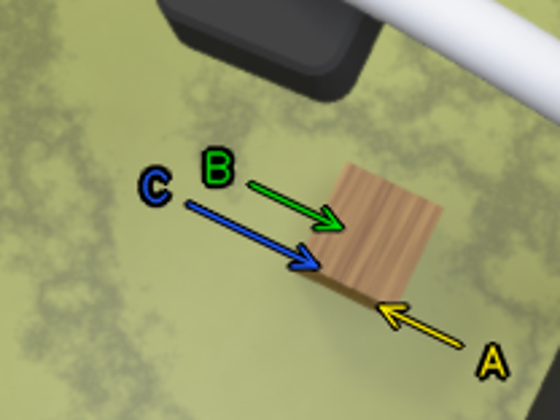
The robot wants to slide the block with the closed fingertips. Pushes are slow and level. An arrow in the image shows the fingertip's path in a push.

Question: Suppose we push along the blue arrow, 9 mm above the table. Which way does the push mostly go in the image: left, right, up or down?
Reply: right

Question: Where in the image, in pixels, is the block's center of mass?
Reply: (367, 240)

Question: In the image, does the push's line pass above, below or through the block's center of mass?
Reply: Below it

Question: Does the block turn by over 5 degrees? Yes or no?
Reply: Yes
